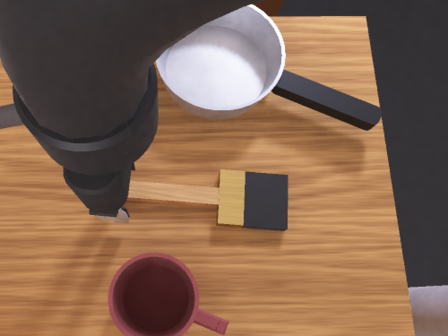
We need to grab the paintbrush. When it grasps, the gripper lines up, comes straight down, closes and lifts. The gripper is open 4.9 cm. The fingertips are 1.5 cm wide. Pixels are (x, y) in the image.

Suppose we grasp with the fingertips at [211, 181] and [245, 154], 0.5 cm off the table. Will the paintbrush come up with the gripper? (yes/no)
no
